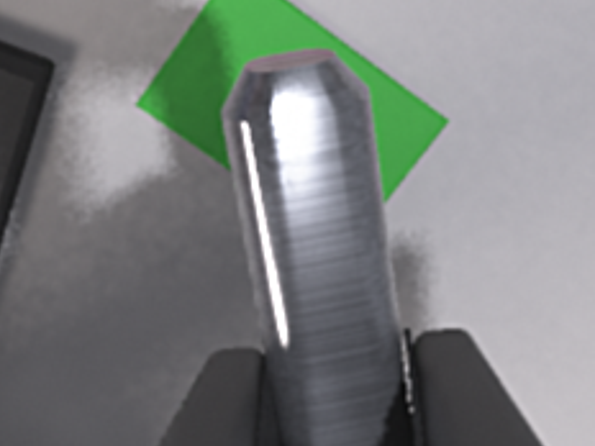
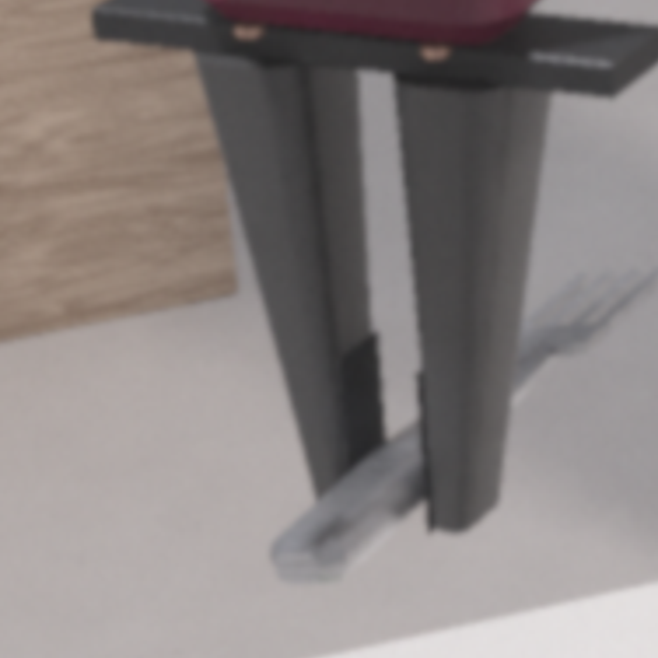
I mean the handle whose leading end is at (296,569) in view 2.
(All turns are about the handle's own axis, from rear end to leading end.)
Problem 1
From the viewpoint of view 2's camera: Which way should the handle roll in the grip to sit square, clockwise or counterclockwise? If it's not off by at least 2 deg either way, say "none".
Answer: clockwise

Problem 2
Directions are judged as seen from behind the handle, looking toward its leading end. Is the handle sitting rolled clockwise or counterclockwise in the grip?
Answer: clockwise

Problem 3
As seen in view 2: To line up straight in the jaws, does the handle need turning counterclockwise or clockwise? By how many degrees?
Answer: 11 deg clockwise
